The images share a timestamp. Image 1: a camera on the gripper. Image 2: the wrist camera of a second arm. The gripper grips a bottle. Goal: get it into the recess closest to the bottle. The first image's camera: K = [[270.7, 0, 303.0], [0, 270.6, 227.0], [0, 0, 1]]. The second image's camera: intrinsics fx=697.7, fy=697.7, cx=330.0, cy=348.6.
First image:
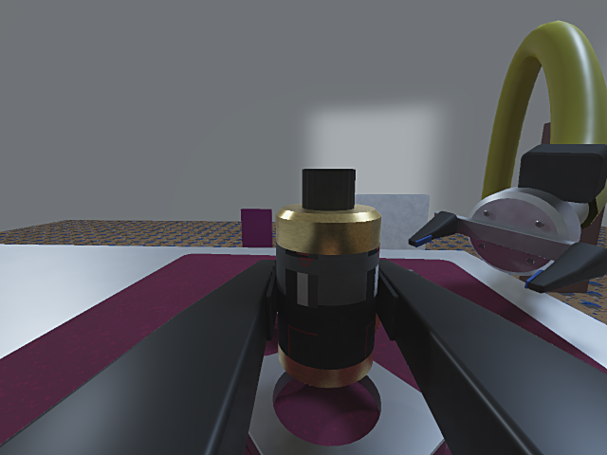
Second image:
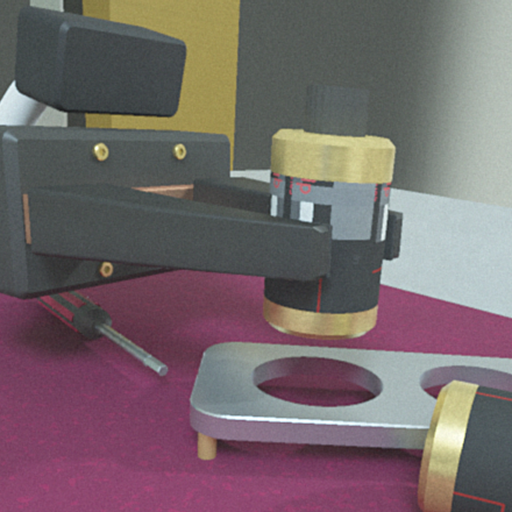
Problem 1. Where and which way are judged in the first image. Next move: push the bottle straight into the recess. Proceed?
Yes. It's lined up and straight, so guide it straight in.
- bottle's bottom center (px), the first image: (324, 356)
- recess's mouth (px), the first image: (326, 393)
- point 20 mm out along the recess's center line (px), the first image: (327, 346)
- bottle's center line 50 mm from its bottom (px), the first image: (327, 219)
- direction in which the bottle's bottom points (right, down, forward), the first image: [0.00, 0.98, 0.19]
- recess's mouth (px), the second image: (317, 379)
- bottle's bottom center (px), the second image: (318, 323)
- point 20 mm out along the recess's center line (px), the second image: (323, 316)
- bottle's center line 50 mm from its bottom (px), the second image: (333, 148)
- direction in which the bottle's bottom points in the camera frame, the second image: [-0.09, 0.94, 0.33]
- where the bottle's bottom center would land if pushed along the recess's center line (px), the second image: (314, 377)
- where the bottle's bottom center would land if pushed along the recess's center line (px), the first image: (324, 397)
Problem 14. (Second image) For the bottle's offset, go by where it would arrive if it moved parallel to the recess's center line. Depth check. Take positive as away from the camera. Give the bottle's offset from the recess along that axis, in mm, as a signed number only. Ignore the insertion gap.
+2
